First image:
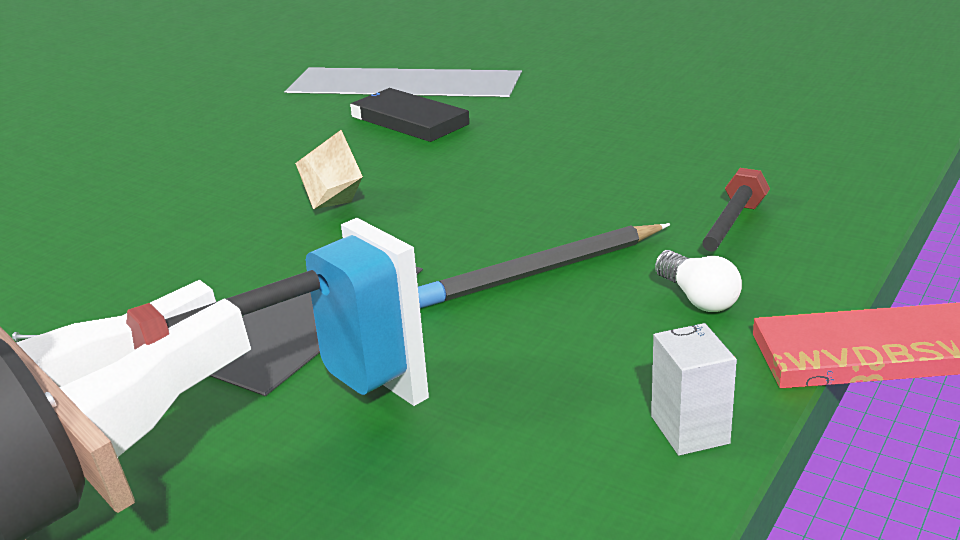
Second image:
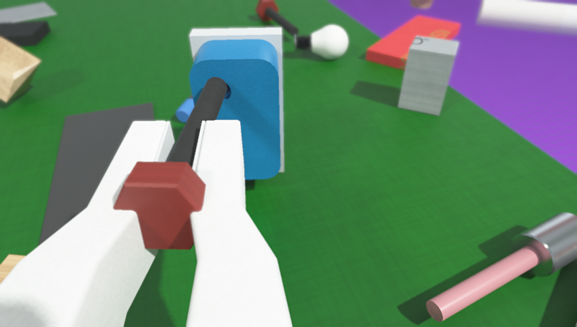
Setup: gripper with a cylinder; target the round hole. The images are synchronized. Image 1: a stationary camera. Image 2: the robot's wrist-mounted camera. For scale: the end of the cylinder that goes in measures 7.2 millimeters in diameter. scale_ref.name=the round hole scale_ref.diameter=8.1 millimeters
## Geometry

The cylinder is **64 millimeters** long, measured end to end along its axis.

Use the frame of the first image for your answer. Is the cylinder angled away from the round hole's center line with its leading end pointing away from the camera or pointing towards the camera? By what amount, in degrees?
towards, 1°

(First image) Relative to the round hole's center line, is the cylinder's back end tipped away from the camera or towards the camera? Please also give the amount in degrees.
away, 1°

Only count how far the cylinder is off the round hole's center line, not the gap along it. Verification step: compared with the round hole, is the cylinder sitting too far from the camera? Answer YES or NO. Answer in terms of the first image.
NO

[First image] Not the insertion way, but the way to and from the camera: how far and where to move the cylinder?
1.4 mm farther from the camera

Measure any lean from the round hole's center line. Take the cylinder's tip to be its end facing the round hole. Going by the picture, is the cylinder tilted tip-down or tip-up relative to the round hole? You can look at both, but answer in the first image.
tip-down

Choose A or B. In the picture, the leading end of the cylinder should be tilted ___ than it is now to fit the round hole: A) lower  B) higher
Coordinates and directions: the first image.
B

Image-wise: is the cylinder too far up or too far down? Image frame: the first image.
Too far up

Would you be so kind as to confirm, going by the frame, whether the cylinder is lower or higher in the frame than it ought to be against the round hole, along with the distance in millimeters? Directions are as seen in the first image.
Higher, 2.7 mm
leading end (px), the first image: [314, 279]
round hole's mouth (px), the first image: [322, 284]
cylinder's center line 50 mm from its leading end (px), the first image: [178, 326]
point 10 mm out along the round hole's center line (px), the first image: [298, 295]
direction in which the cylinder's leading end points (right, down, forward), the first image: [0.79, -0.29, 0.54]
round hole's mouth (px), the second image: [219, 91]
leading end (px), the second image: [216, 87]
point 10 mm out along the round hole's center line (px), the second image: [215, 106]
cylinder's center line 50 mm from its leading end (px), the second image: [177, 177]
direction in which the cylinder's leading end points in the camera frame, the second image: [0.03, -0.57, 0.82]
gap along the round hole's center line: 2.7 mm
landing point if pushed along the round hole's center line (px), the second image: [217, 83]
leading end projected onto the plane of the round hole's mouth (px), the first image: [321, 276]

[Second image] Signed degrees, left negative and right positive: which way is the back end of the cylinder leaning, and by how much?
-4°

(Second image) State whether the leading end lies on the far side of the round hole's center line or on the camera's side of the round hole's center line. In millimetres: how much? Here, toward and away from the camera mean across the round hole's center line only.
camera's side, 2.8 mm

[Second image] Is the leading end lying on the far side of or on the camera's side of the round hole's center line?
camera's side
